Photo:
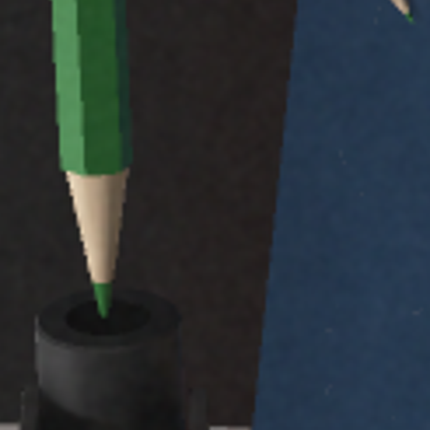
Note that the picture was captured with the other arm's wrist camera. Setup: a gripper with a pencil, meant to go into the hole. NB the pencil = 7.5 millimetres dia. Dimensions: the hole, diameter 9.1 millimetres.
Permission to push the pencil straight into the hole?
Yes. It's lined up and straight, so slide it straight in.

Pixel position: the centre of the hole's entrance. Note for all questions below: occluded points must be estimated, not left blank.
(107, 316)

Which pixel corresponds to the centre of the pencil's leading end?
(104, 315)

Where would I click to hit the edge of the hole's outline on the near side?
(108, 335)

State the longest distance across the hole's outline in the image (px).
86

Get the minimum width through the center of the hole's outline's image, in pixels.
37

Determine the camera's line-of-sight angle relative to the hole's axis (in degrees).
65

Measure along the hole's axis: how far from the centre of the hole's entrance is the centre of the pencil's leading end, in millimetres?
0.2 mm

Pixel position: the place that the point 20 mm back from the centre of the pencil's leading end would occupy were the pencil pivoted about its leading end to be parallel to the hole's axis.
(96, 136)

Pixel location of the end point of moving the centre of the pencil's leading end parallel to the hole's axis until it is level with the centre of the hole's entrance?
(104, 316)
